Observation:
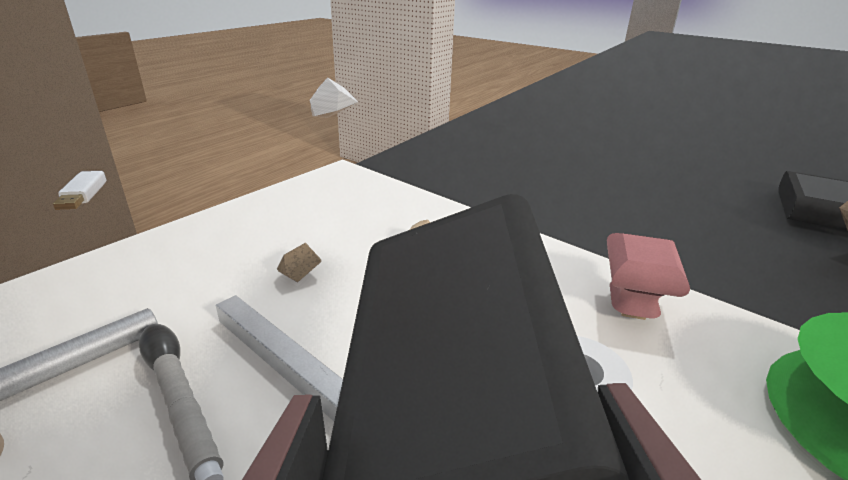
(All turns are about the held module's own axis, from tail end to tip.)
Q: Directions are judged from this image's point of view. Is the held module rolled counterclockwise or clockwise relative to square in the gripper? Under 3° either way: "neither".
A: Counterclockwise

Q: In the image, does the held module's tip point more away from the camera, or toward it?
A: Away

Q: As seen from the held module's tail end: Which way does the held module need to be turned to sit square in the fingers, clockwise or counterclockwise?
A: Clockwise

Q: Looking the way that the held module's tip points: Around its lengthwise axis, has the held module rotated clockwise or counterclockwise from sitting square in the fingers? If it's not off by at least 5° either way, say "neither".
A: Counterclockwise
